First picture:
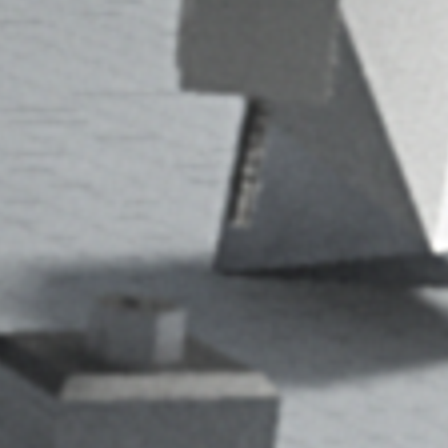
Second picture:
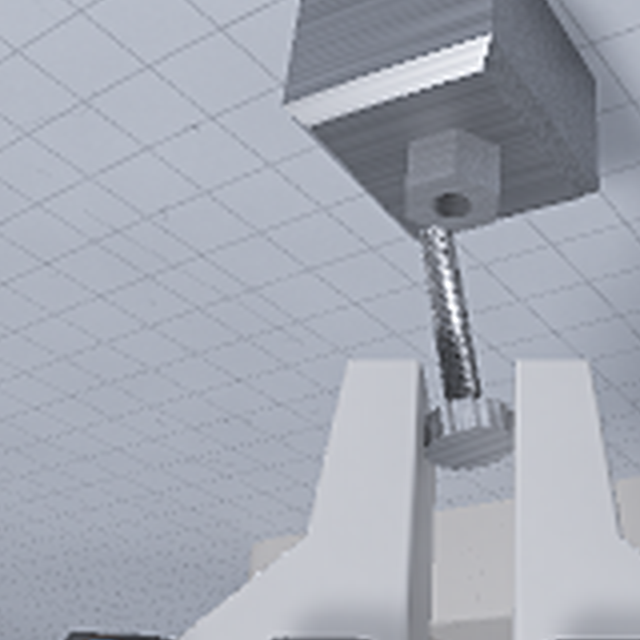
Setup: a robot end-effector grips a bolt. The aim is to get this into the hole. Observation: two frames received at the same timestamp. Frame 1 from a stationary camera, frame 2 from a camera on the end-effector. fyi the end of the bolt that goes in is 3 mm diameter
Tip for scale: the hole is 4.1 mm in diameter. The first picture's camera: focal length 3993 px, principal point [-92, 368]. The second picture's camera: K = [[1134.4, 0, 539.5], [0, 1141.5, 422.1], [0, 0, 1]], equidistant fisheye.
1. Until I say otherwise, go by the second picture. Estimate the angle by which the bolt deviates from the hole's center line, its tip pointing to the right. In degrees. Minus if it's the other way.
-10
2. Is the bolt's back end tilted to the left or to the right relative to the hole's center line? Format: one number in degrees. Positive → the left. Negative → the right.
-10
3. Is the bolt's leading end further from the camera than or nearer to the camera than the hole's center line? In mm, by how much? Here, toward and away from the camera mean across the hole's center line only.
nearer, 9.4 mm
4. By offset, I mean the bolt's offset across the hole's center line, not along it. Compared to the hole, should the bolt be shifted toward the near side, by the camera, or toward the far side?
Toward the far side, 9.4 mm.
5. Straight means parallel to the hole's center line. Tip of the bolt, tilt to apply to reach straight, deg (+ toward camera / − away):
5°
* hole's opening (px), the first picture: [138, 303]
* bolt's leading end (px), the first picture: [237, 221]
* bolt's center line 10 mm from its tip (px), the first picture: [254, 133]
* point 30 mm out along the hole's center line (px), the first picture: [167, 23]
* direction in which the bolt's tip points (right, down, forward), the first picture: [-0.14, 0.90, 0.41]
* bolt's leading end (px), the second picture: [436, 236]
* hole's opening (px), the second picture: [451, 206]
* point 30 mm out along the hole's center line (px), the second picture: [439, 502]
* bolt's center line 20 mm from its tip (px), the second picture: [471, 445]
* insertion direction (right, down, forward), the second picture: [0.00, -0.91, 0.41]
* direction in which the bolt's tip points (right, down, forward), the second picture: [-0.18, -0.87, 0.46]
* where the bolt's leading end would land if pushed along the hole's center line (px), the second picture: [441, 145]
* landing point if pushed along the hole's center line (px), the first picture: [227, 311]
